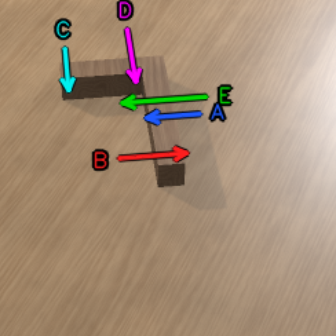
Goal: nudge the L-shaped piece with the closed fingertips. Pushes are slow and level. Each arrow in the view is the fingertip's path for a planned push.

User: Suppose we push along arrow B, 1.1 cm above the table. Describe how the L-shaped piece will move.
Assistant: It slides, and turns counterclockwise by about 20° (seen from above).
